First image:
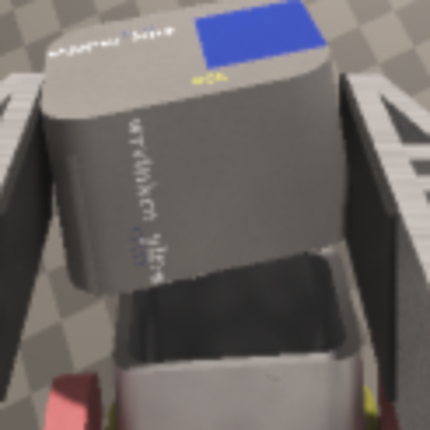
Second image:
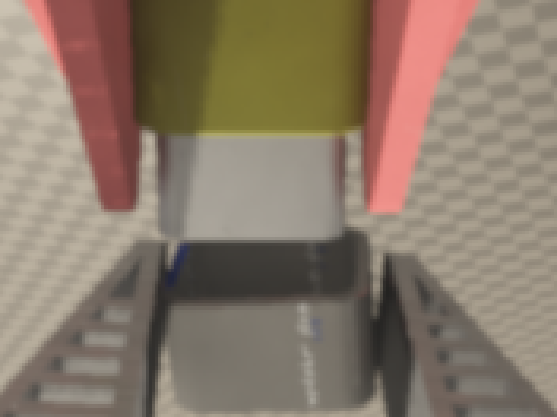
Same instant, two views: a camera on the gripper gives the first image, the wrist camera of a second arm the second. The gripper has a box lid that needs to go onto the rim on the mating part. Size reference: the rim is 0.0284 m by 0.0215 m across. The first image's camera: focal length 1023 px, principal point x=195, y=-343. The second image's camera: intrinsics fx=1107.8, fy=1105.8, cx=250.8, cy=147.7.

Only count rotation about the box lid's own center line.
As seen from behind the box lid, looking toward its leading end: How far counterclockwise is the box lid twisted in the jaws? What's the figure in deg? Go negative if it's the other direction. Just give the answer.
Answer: 6
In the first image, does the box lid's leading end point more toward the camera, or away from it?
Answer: Away
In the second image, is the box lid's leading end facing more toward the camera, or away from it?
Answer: Toward
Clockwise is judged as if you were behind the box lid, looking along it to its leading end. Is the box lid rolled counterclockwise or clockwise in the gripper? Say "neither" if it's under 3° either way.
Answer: Counterclockwise
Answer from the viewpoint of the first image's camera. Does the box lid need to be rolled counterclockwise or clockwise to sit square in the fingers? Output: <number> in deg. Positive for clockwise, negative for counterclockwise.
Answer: 6
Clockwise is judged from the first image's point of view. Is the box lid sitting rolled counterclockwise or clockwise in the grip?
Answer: Counterclockwise
